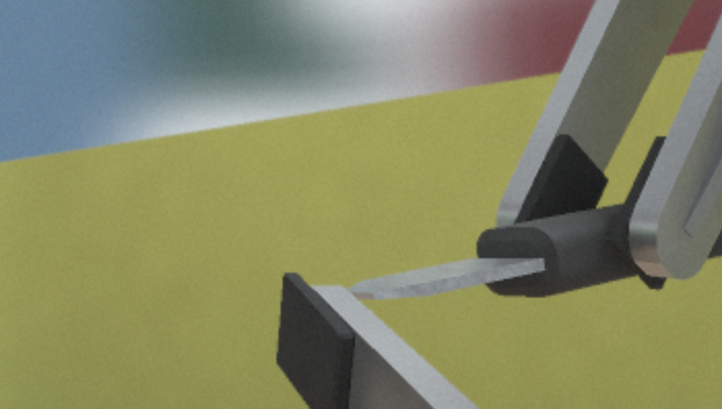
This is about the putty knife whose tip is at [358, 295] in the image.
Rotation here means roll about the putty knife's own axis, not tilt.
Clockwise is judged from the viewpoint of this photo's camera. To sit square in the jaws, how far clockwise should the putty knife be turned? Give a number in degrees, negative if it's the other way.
7

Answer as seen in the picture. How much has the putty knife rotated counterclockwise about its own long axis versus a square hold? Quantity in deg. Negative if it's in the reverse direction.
7

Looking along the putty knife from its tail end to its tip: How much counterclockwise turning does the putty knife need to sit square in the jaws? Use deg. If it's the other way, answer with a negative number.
7
